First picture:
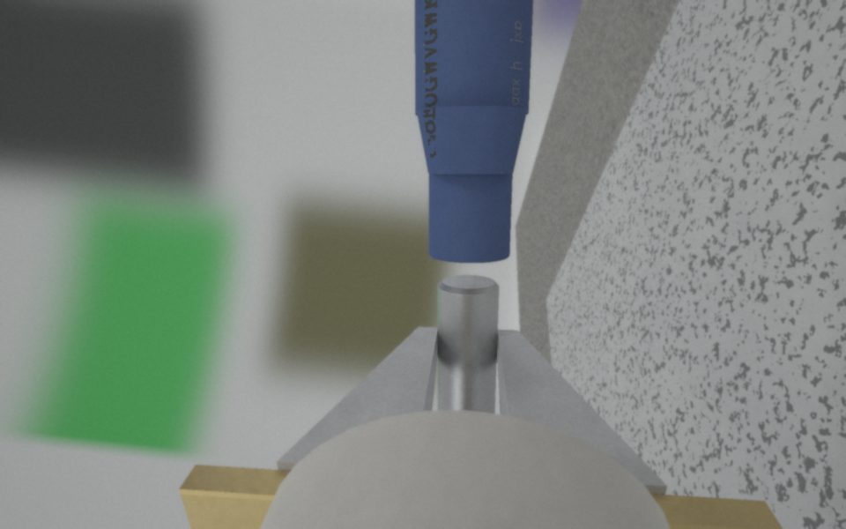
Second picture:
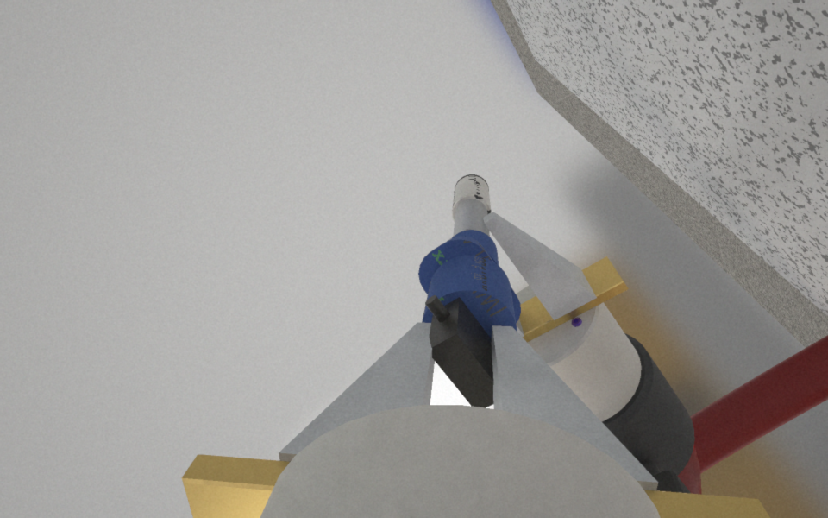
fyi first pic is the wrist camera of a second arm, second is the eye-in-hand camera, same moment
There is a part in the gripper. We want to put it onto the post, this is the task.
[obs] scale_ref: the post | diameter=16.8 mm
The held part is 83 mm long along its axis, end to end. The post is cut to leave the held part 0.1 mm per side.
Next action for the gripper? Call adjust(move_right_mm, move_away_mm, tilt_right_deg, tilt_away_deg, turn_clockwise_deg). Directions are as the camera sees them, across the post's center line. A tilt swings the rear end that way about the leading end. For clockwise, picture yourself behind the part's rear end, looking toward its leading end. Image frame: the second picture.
adjust(0.0, 0.1, 1, 1, 0)
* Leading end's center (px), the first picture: [469, 255]
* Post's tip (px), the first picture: [468, 281]
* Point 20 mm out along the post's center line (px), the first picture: [469, 207]
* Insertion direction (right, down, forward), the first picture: [0.00, 0.97, 0.23]
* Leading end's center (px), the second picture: [471, 254]
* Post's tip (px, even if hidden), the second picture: [471, 247]
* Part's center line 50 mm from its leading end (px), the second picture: [469, 311]
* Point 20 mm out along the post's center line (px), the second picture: [471, 266]
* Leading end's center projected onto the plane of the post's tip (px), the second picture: [471, 247]
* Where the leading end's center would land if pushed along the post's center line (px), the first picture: [468, 281]
